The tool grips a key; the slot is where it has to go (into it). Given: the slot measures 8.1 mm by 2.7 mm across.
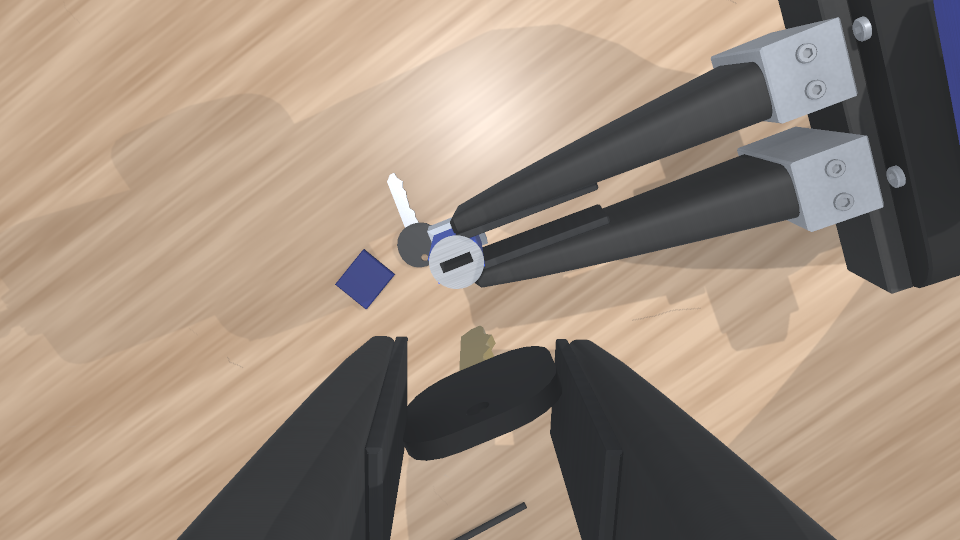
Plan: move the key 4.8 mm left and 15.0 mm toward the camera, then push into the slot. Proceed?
Not yet. Tilt the key's back end 4.5° away from the camera, pivoting on its tip. Then make that move, and push it straight in.
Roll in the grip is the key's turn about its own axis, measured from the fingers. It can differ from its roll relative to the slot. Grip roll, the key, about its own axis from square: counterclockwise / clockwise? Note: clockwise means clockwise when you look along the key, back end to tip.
Counterclockwise
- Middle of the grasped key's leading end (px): (477, 331)
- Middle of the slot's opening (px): (456, 262)
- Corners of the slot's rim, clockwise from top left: (439, 263), (469, 251), (473, 261), (443, 273)
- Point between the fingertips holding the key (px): (480, 385)
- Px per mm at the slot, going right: 4.1
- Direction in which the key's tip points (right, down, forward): [-0.02, -0.17, 0.99]
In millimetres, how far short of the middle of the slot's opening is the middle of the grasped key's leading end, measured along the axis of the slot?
Unclear from nearly end-on: roughly 2 to 18 mm. A look from the side would settle it.
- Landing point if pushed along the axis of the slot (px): (476, 319)
